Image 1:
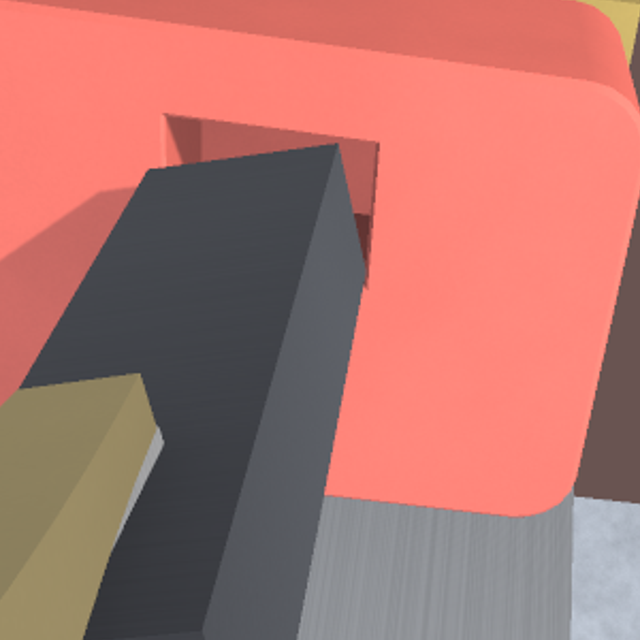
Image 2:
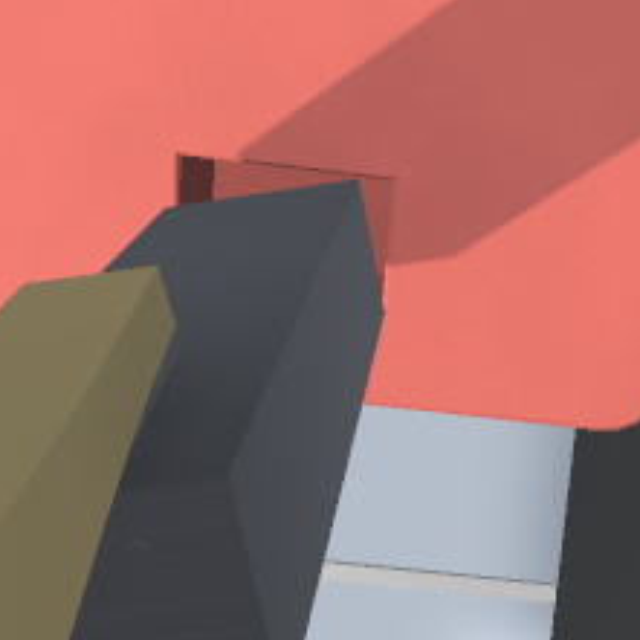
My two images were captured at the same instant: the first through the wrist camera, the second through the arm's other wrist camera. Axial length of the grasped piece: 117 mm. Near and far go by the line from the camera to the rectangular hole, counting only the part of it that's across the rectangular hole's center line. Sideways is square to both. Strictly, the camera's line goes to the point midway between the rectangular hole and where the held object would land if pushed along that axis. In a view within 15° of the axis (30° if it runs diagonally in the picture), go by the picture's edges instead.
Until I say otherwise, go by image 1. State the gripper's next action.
Twist the grasped piece 16° clockwise, as seen from its tail end. Then push it straight in.
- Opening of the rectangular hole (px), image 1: (268, 205)
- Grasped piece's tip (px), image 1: (259, 221)
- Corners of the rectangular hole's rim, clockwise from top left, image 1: (163, 117), (375, 145), (364, 286), (167, 261)
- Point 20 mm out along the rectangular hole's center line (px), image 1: (249, 254)
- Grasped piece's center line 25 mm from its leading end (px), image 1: (234, 289)
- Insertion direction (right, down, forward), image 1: [0.02, -0.61, 0.79]
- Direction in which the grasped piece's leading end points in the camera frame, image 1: [0.02, -0.62, 0.78]
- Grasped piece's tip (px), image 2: (276, 261)
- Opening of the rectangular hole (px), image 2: (282, 245)
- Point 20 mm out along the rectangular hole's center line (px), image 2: (264, 278)
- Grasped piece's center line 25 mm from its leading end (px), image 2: (251, 305)
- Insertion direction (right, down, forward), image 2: [-0.02, -0.40, 0.92]
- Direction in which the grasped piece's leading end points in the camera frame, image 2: [-0.02, -0.39, 0.92]
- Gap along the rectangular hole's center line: 8.2 mm
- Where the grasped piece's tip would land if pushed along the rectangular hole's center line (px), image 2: (283, 248)
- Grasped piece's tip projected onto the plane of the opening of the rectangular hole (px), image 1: (267, 202)
